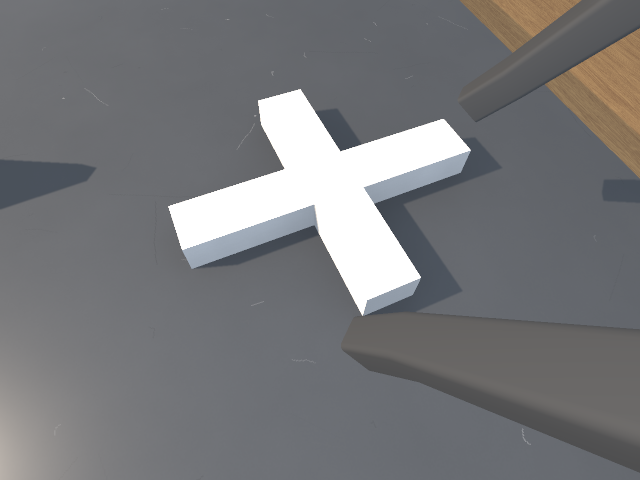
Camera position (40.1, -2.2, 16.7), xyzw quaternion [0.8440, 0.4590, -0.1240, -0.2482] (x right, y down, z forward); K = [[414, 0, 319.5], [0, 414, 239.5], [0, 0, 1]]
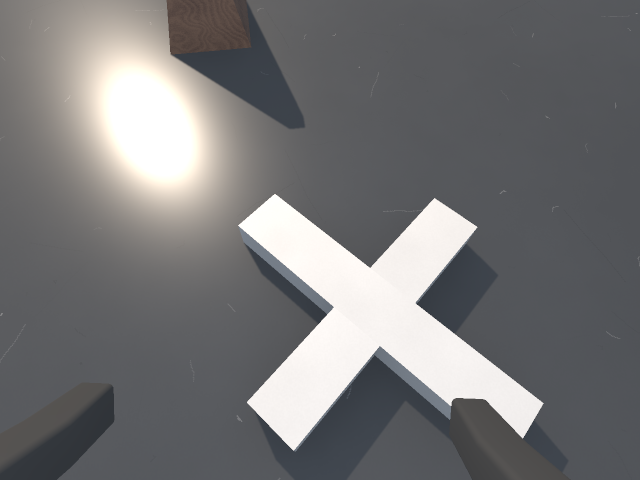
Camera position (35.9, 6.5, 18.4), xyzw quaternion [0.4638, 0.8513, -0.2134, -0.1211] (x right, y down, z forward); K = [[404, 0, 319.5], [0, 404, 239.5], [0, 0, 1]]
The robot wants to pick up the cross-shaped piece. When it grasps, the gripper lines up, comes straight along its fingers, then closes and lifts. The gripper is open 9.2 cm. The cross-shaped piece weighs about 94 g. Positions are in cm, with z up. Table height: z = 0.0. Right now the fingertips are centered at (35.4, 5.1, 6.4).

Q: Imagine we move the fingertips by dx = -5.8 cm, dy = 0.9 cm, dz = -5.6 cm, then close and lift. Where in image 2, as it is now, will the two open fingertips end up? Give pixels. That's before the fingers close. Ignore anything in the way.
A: (279, 314) and (485, 322)

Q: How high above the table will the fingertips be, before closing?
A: 0.9 cm

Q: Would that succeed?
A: Yes
